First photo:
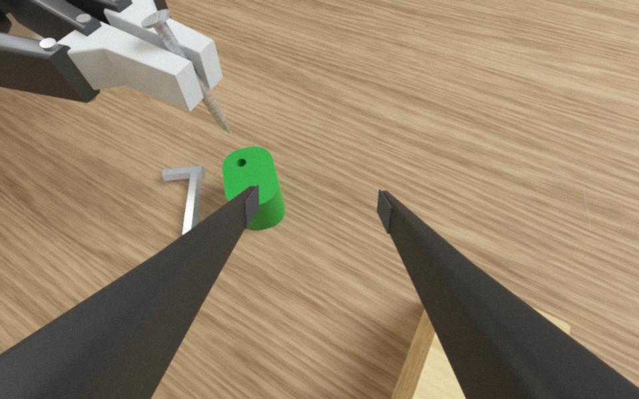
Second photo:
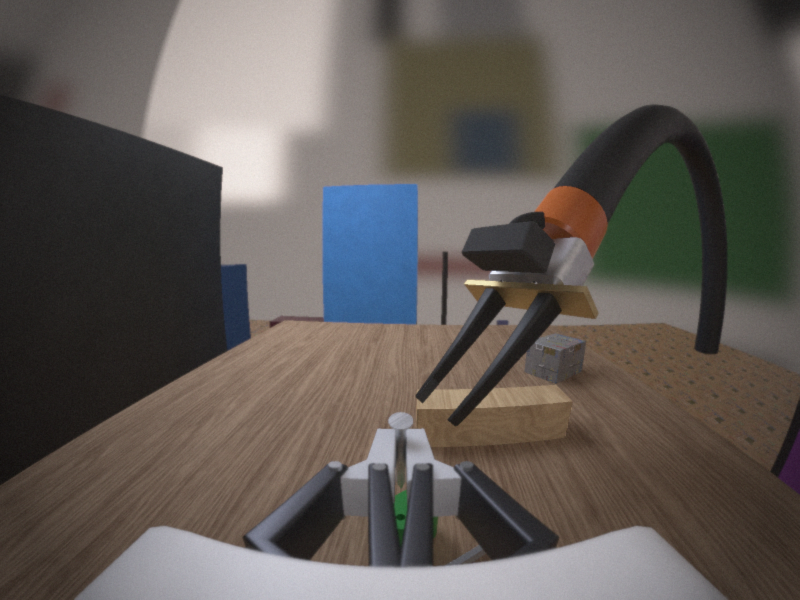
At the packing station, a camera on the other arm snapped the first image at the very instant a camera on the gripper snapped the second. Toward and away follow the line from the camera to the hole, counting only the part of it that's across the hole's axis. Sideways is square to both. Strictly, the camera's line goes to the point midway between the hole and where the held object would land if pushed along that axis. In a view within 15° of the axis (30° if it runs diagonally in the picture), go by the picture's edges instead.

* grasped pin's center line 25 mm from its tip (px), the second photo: (400, 459)
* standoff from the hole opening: 22.5 mm
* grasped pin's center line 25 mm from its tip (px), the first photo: (199, 85)
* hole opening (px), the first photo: (241, 162)
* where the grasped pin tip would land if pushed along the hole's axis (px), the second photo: (400, 516)
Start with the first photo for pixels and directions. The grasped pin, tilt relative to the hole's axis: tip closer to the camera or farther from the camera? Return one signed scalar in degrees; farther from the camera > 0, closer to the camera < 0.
-11
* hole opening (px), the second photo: (400, 517)
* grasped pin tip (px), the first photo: (229, 133)
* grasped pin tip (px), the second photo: (400, 488)
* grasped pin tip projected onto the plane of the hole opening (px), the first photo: (242, 163)
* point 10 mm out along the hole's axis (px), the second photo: (400, 505)
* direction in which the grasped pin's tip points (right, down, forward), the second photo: [0.00, 0.93, 0.36]
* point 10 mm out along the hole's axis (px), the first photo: (235, 150)
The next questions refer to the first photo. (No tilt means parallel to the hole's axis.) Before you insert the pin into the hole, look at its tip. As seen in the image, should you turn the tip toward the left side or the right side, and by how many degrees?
The left side, 8 degrees
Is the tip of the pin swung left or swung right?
It's swung right.
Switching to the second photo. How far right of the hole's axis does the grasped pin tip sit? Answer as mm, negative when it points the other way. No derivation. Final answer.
0.0
